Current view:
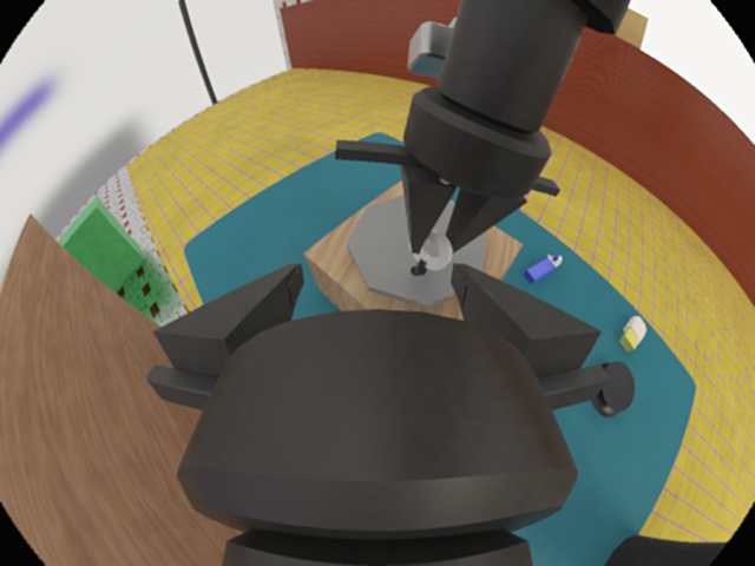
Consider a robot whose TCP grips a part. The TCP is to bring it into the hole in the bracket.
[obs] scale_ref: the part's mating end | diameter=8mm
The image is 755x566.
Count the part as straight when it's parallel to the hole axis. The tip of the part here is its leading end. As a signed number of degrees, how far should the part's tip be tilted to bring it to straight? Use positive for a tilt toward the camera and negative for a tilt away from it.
-6°
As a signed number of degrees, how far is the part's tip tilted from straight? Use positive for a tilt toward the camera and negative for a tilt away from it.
+6°
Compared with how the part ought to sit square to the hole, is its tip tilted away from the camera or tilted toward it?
Toward it
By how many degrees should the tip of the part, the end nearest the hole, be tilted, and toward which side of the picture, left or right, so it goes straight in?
10° to the right
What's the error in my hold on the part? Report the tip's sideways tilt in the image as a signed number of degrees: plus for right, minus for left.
-10°
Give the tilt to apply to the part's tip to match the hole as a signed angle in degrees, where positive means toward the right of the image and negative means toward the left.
+10°
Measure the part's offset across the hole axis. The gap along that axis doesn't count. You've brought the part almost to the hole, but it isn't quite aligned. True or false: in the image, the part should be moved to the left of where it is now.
True
